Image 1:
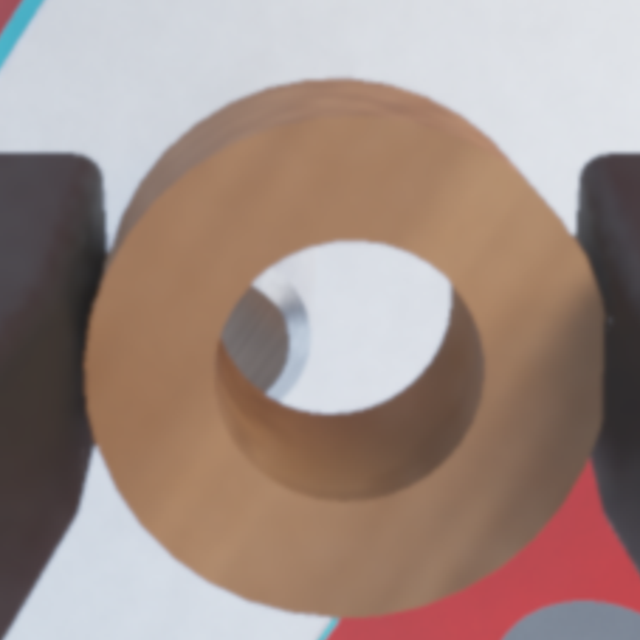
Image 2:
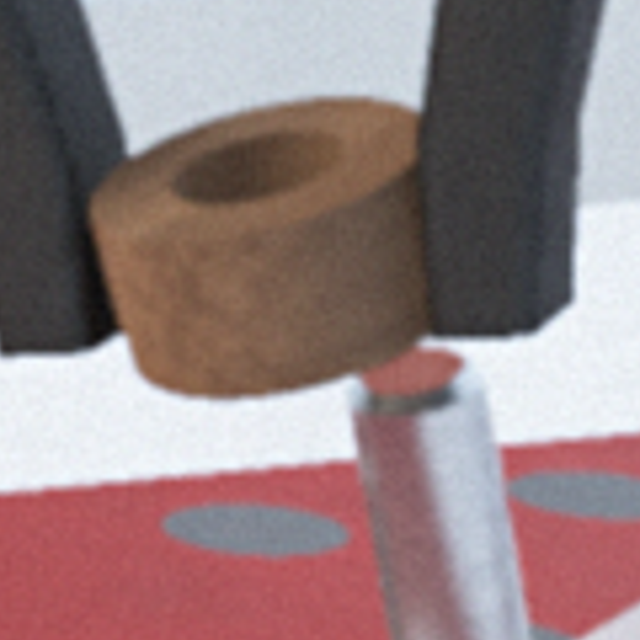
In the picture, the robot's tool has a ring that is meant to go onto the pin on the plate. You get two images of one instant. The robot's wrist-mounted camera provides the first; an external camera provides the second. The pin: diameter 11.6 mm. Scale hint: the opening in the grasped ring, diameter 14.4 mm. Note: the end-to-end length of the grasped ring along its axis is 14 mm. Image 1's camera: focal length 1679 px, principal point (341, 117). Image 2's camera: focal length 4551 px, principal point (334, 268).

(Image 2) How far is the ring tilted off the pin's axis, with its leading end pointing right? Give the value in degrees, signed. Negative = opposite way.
4
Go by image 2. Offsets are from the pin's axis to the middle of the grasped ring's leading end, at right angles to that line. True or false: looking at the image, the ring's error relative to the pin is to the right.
False
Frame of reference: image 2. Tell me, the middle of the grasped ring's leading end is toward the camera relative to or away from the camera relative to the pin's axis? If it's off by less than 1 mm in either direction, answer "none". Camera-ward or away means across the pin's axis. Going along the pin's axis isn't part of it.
toward
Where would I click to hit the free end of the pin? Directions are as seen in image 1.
(222, 343)
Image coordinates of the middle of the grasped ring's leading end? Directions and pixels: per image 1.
(332, 300)
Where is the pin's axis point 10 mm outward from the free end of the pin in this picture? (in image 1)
(211, 393)
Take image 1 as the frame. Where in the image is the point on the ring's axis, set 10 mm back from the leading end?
(344, 350)
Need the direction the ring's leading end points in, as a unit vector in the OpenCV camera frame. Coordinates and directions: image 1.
[-0.07, -0.17, 0.98]
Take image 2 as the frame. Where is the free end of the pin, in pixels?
(412, 370)
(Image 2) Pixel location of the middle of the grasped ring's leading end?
(299, 324)
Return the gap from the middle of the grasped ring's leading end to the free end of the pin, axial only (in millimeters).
7 mm
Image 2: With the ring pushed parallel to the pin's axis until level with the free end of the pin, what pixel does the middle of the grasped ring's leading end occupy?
(313, 400)
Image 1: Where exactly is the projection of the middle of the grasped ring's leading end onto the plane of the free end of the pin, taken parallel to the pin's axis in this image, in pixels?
(333, 271)
